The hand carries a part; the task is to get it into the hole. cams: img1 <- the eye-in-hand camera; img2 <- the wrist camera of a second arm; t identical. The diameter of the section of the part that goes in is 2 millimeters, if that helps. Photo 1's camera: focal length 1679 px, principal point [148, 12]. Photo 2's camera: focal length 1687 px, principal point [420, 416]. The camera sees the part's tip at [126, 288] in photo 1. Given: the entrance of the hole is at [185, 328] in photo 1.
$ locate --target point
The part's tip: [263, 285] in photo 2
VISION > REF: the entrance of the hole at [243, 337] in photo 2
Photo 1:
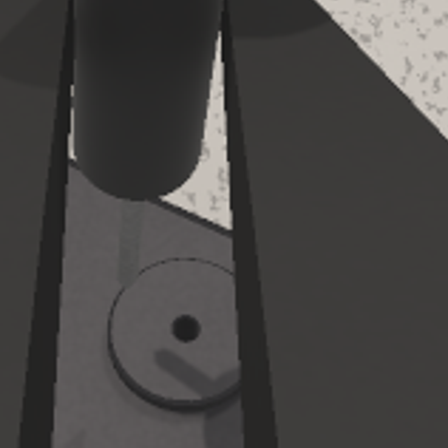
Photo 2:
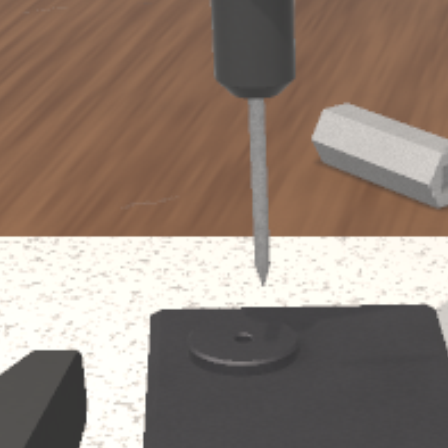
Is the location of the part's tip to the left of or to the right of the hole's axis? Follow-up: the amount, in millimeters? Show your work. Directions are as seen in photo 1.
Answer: Tip at [126, 288], hole at [185, 328]
Gap along the axis ≈ 10.1 mm
Pushed straight in, it lands at [127, 329]
Its miss has a component of 58.5 px to the left
Scale that way ≈ 10.16 px/mm
Offset = 58.5 / 10.16 = 5.8 mm
Answer: 5.8 mm left
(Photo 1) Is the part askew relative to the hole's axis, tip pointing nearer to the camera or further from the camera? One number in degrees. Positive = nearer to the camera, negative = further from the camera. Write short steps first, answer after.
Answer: If it were straight, the part would be seen about 24° from end-on
It's seen about 24° from end-on
Its top leans 24 - 24 = 0°
Answer: 0
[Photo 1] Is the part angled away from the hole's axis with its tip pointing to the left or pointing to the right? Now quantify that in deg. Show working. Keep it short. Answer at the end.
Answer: Tip at [126, 288]
30 mm back along its center line: [138, 132]
If it were straight, that would be at [121, 133]
The difference has a component of 16.1 px to the right
At about 12.75 px/mm, that's 16.1 / 12.75 = 1.3 mm
Its top leans asin(1.3 / 30) = 2° that way, so its tip points to the left
Answer: 2 deg left
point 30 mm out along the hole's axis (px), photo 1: [192, 190]
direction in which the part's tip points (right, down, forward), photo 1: [-0.04, 0.54, 0.84]
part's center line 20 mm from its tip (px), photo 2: [257, 140]
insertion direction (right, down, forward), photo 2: [-0.03, 0.88, 0.47]
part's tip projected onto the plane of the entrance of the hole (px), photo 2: [264, 353]
